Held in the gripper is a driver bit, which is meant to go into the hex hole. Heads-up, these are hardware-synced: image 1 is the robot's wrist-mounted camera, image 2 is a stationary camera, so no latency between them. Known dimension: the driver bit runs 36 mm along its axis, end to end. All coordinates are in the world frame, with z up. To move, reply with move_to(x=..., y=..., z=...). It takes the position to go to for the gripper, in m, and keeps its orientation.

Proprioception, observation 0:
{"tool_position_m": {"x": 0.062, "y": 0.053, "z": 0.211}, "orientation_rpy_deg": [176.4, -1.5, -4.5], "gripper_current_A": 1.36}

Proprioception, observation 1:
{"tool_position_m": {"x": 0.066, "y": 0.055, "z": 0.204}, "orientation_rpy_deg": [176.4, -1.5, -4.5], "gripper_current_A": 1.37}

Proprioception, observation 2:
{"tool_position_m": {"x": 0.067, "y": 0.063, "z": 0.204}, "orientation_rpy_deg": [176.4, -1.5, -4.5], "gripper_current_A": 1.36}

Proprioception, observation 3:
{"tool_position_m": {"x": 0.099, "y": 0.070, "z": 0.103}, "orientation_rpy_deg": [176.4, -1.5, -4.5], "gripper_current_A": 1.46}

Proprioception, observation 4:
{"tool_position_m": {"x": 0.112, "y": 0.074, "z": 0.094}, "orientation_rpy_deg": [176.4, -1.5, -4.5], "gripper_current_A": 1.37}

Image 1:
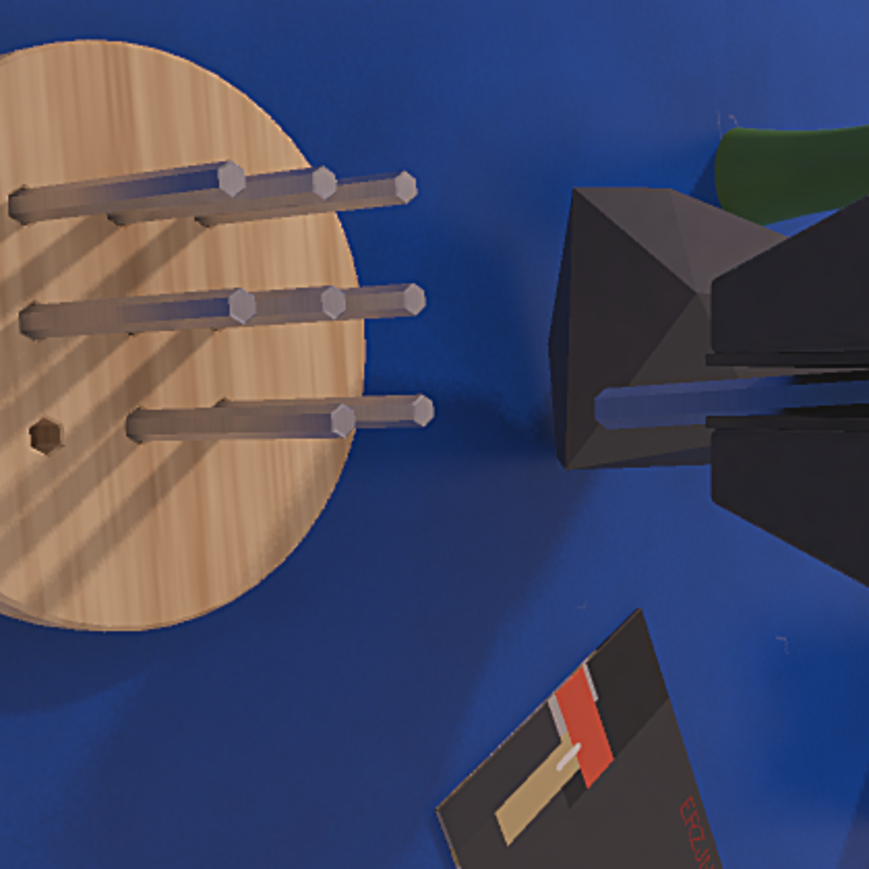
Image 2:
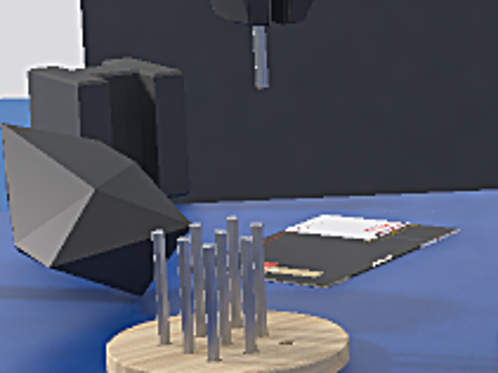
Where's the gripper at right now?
{"x": 0.112, "y": 0.074, "z": 0.094}
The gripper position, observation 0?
{"x": 0.062, "y": 0.053, "z": 0.211}
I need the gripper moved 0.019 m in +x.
move_to(x=0.131, y=0.074, z=0.094)
